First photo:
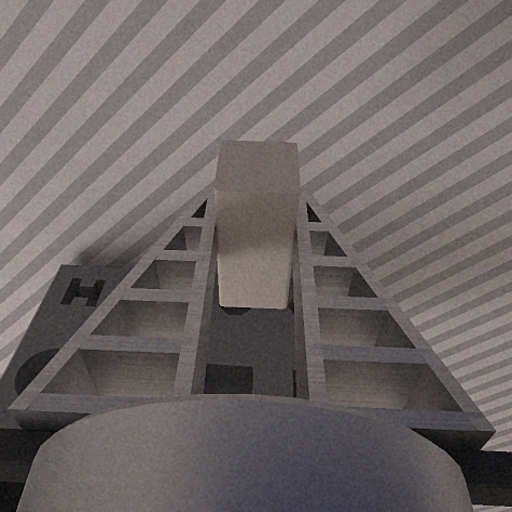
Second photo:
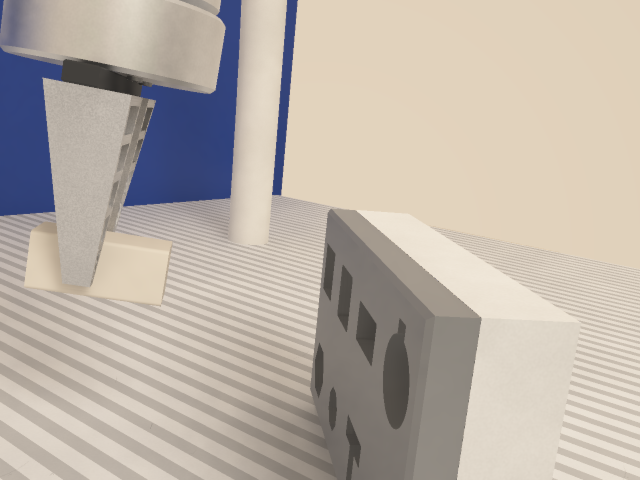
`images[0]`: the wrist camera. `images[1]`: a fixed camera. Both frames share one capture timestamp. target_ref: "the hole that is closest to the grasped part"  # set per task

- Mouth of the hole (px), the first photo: x=226, y=387
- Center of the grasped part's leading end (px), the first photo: x=253, y=280
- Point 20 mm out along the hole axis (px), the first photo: x=226, y=357
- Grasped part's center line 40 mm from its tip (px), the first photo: x=257, y=184
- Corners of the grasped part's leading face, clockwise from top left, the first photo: x=224, y=254, x=285, y=256, x=287, y=309, x=218, y=306
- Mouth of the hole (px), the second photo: x=344, y=297
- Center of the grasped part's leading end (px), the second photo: x=166, y=272
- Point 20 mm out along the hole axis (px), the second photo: x=291, y=294
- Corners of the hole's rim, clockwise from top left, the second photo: x=342, y=263, x=352, y=278, x=346, y=333, x=337, y=314
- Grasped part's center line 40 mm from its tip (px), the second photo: x=54, y=256
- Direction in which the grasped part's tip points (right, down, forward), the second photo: [0.97, 0.16, 0.19]
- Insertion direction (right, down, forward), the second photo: [0.98, 0.06, 0.16]
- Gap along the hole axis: 66.3 mm
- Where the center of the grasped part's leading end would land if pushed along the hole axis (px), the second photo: x=341, y=282
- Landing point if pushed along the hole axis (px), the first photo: x=248, y=396
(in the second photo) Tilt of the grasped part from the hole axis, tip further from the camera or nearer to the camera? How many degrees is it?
Further, 2 degrees
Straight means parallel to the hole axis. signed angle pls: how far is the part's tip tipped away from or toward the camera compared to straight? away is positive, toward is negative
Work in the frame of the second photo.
+2°
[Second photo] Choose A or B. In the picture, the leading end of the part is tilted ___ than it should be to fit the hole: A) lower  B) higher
A
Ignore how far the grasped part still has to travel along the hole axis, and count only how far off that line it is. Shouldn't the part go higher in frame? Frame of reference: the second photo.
No
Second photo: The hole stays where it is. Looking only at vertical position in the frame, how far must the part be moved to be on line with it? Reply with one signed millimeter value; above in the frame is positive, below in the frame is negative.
-5.6 mm
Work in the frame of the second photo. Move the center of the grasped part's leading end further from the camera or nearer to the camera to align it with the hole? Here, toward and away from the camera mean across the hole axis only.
Nearer
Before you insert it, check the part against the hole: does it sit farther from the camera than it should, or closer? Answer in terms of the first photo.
Closer
